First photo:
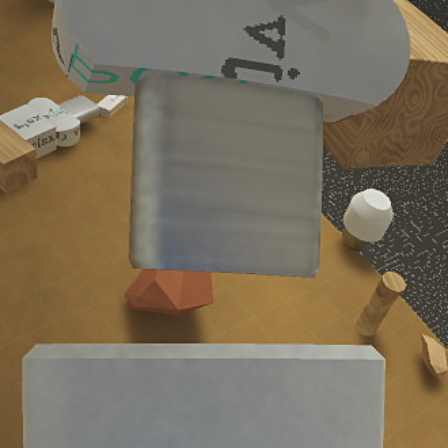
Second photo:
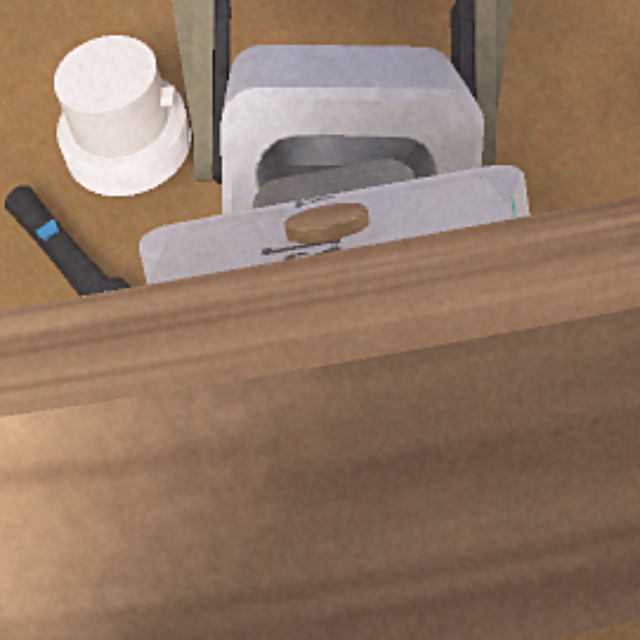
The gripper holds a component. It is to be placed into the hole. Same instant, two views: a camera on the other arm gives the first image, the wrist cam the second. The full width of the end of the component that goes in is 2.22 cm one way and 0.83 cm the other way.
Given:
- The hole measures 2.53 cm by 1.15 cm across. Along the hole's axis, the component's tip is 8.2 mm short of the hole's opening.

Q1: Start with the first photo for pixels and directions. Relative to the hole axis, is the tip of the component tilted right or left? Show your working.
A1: Tip at (226, 272)
30 mm back along its center line: (232, 22)
If it were straight, that would be at (220, 35)
The difference has a component of 12.4 px right
At about 8.39 px/mm, that's 12.4 / 8.39 = 1.5 mm
Its back end leans asin(1.5 / 30) = 3° that way, so its tip points left
Final answer: Left
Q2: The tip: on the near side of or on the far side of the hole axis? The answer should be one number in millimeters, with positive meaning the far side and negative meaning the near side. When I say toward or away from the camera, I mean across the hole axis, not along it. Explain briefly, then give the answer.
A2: The first photo: tip at (226, 272), hole at (207, 345)
The second photo: tip at (335, 197), hole at (347, 176)
Let g be the gap along the axis, d the offset away from the first photo's camera, and s the offset to the right in the first photo
s ≈ 2.1 mm
In the first photo it looks 8.2 mm out along the axis: 1.0 g - 0.01 d = 8.2
In the second photo it looks 2.5 mm out along the axis: 0.35 g + 0.89 d - 0.29 s = 2.5
Solving: g = 8.2 mm, d = 0.3 mm
Final answer: 0.3
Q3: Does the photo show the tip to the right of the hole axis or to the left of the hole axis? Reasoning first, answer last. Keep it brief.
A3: Tip at (226, 272), hole at (207, 345)
Gap along the axis ≈ 8.2 mm
Pushed straight in, it lands at (226, 345)
Its miss has a component of 19.1 px right
Scale that way ≈ 8.97 px/mm
Offset = 19.1 / 8.97 = 2.1 mm
Final answer: Right
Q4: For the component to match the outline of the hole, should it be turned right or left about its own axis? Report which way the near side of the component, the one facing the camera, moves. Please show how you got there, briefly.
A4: Across its tip, its midline runs from (134, 268) to (309, 277)
Matched to the hole, that would run from (133, 268) to (316, 278)
So it's rolled about 12° right
Final answer: Left
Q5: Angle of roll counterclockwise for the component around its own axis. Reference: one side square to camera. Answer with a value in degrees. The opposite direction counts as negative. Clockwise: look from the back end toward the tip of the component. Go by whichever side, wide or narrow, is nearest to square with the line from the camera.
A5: 19
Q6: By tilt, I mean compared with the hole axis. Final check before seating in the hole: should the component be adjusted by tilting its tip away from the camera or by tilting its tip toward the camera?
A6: It should be adjusted by tilting its tip 7° toward the camera.
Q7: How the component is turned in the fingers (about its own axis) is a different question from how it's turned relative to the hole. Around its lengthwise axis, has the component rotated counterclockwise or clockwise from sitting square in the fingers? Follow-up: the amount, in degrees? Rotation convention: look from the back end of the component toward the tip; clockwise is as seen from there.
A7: Counterclockwise, 11 degrees
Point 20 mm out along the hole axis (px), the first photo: (206, 170)
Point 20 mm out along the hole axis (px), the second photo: (357, 232)
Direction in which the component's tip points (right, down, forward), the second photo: [0.02, -0.27, 0.96]
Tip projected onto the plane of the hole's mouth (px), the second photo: (332, 176)
